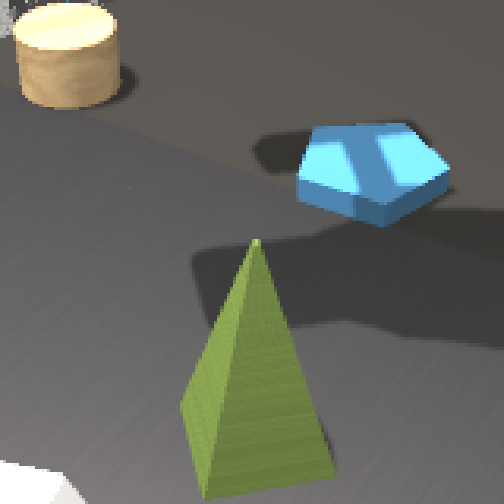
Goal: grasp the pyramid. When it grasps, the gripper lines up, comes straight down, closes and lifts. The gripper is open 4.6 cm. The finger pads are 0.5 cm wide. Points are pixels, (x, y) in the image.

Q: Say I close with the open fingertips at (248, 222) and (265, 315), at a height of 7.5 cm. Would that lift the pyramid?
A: Yes.
